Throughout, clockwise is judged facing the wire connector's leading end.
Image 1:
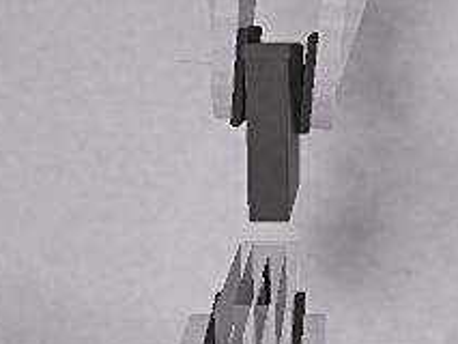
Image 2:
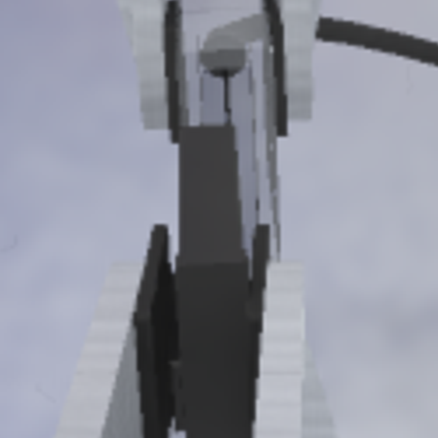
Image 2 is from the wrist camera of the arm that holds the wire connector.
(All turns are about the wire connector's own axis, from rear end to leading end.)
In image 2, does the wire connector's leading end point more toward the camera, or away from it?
away
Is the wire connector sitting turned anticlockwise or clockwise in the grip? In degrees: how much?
0.1° anticlockwise
